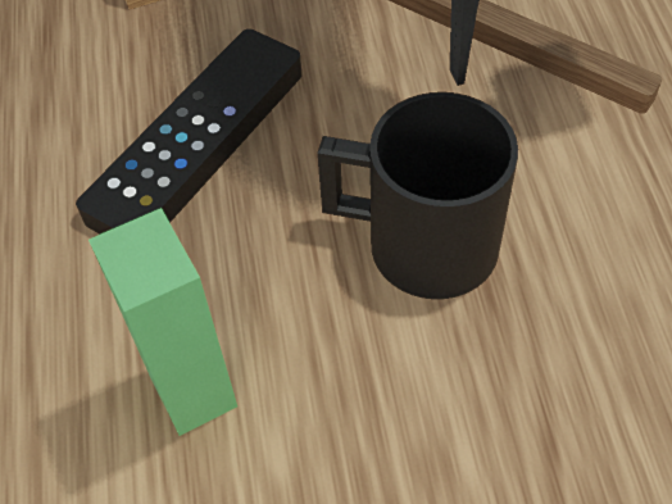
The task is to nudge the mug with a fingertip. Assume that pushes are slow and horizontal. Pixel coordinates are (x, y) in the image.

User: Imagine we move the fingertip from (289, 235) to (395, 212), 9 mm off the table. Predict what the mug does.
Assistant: It slides, and turns clockwise by about 25° (seen from above).
